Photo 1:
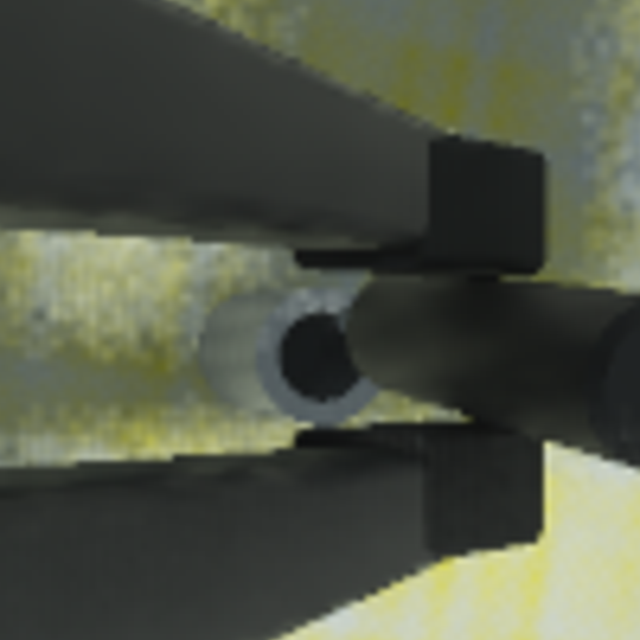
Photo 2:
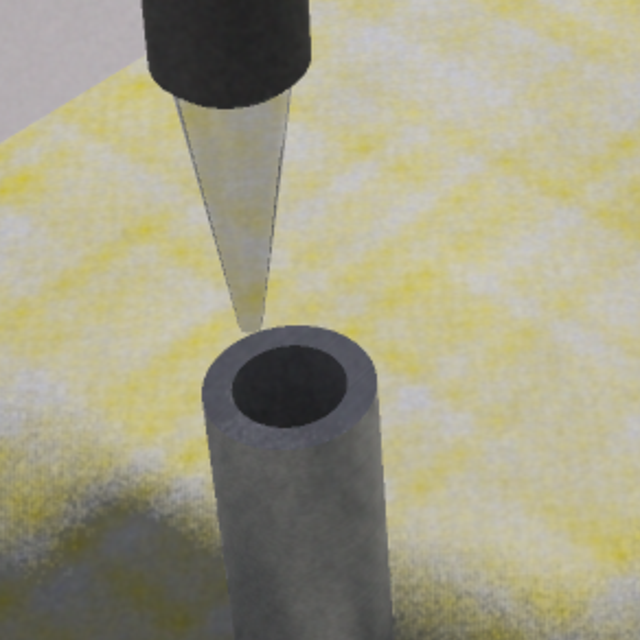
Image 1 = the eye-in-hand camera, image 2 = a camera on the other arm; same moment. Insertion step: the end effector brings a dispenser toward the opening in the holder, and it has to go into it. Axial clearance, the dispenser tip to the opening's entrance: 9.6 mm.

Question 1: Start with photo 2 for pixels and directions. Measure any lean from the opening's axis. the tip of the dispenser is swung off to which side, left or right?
left
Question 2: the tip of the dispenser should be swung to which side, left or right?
right
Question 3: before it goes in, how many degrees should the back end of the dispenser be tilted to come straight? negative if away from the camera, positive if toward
+2°
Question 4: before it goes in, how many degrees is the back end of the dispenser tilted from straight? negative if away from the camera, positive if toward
-2°
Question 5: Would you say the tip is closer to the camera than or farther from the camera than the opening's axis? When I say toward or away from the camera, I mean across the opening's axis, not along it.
Closer
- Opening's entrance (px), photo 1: (322, 356)
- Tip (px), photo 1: (343, 317)
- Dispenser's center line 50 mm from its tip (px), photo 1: (497, 350)
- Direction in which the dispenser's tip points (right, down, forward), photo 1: [-0.24, -0.18, 0.95]
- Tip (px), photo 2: (250, 325)
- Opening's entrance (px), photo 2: (289, 385)
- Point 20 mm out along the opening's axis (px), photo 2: (269, 187)
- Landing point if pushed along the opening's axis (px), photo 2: (261, 417)
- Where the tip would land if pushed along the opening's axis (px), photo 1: (321, 317)
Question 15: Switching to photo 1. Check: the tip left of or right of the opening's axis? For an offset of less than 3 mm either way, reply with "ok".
ok
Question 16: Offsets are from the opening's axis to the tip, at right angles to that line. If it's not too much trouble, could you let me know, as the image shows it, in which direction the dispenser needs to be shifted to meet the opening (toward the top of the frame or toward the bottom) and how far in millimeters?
Toward the bottom of the frame, 3.8 mm
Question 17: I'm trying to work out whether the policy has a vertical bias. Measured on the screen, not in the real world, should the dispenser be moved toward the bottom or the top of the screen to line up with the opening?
Bottom
